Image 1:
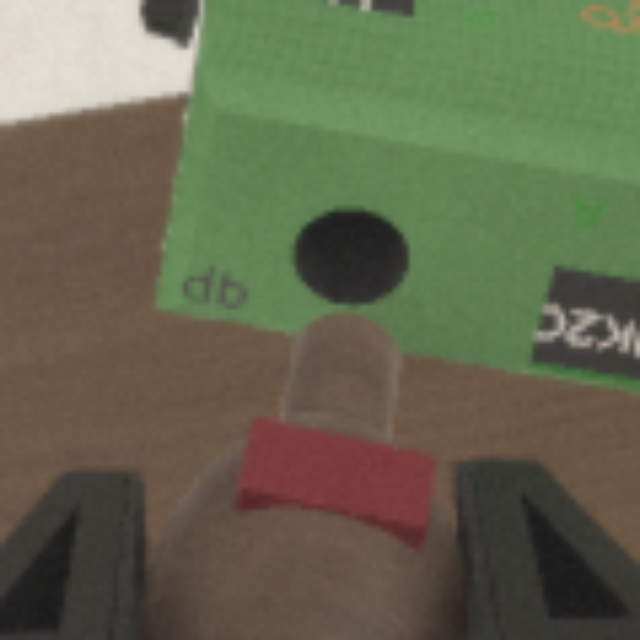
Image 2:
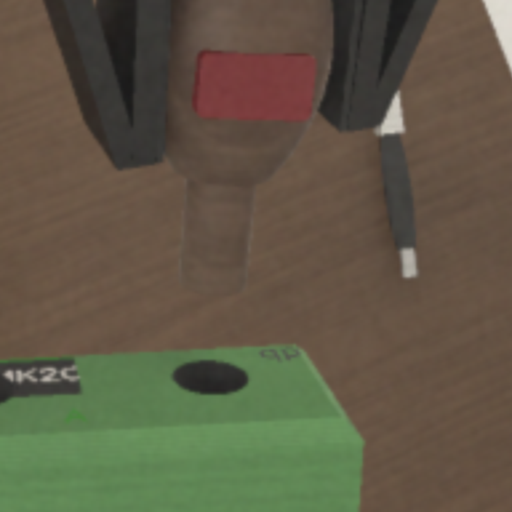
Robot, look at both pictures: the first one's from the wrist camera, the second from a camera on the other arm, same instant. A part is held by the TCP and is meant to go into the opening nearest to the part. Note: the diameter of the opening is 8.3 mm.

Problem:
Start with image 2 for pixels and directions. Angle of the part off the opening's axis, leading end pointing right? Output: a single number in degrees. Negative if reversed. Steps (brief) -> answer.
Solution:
Leading end at (211, 283)
20 mm back along its center line: (228, 99)
If it were straight, that would be at (216, 99)
The difference has a component of 12.1 px right
At about 10.0 px/mm, that's 12.1 / 10.0 = 1.2 mm
Its tail end leans asin(1.2 / 20) = 3° that way, so its leading end points left
Final answer: -3

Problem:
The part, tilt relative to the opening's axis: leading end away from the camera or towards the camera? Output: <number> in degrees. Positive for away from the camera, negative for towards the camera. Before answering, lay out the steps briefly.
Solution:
Leading end at (211, 283)
20 mm back along its center line: (228, 99)
If it were straight, that would be at (216, 99)
The difference has a component of 1.4 px away from the camera
At about 2.37 px/mm, that's 1.4 / 2.37 = 0.6 mm
Its tail end leans asin(0.6 / 20) = 2° that way, so its leading end points towards the camera
Final answer: -2
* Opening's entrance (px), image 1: (351, 257)
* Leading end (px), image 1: (346, 354)
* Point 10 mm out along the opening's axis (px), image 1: (346, 344)
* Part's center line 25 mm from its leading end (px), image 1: (305, 620)
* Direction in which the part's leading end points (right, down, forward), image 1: [0.14, -0.46, 0.88]
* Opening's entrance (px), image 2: (210, 377)
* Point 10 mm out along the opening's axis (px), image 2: (212, 291)
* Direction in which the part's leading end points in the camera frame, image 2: [-0.05, 0.96, 0.27]
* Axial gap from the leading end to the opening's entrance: 10.8 mm
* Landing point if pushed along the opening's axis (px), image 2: (209, 376)
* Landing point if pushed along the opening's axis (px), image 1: (351, 259)
